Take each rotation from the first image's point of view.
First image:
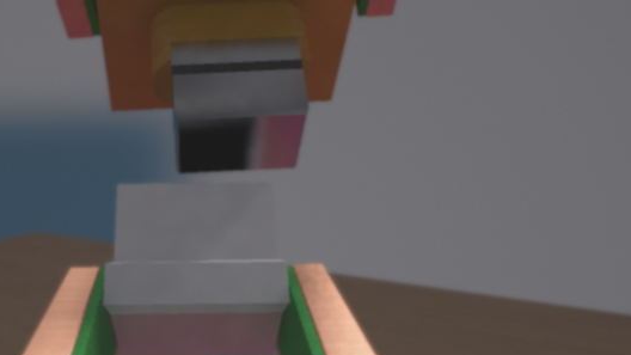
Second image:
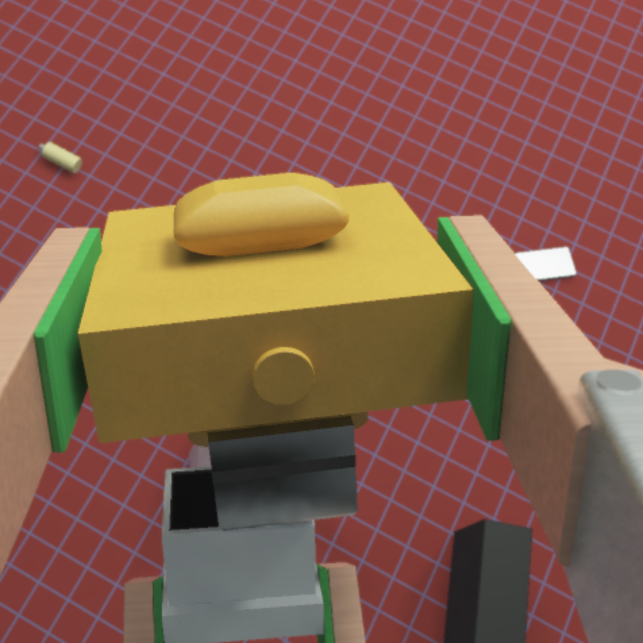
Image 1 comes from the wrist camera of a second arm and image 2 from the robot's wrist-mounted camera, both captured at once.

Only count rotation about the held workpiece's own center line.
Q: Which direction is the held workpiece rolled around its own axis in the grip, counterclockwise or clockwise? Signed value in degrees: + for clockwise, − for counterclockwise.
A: 4.7
